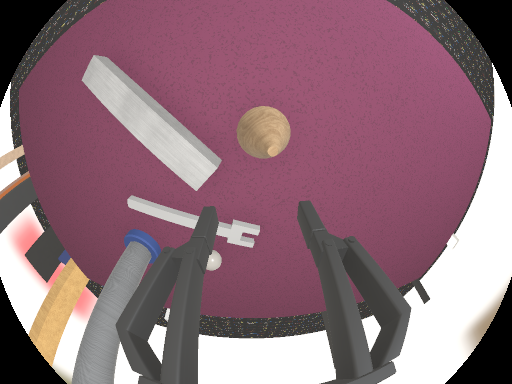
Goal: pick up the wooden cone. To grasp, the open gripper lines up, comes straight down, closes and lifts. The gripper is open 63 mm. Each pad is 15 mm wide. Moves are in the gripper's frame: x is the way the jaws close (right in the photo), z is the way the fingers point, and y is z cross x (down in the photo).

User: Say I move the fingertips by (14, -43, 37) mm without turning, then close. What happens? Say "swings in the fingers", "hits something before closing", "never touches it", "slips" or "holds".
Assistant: holds

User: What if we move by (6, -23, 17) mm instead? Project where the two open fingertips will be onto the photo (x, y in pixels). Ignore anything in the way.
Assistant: (223, 179) and (301, 174)

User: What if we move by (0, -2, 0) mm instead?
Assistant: (216, 212) and (297, 208)

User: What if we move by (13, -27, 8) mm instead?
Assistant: (229, 178) and (312, 174)

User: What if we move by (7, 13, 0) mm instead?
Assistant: (228, 227) and (304, 222)

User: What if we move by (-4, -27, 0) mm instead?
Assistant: (205, 184) and (294, 179)

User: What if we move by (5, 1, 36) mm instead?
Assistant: (229, 194) and (294, 190)

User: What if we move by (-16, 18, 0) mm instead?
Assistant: (203, 232) and (277, 229)

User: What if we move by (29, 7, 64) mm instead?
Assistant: (254, 184) and (308, 182)
